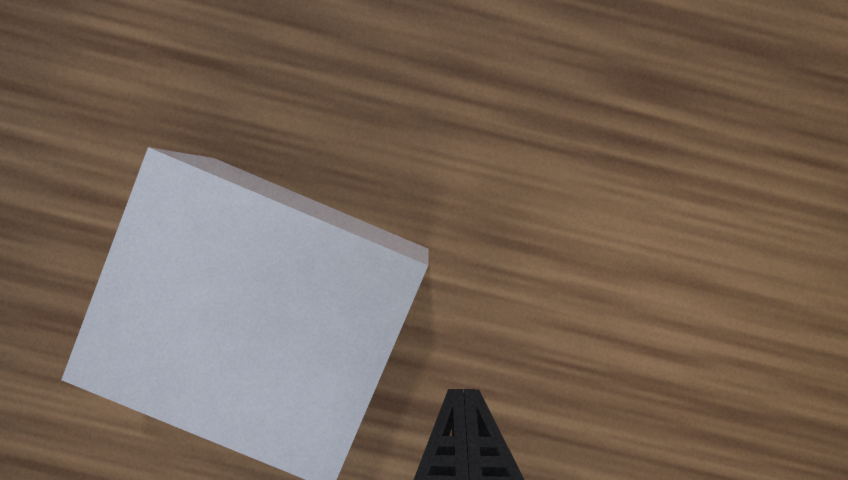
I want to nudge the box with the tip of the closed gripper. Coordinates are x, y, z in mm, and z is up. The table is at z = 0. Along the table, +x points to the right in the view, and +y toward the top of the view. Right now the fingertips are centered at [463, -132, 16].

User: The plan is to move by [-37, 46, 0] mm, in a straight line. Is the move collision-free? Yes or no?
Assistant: No

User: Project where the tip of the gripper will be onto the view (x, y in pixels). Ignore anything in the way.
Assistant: [319, 228]

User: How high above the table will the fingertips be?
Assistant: 16 mm
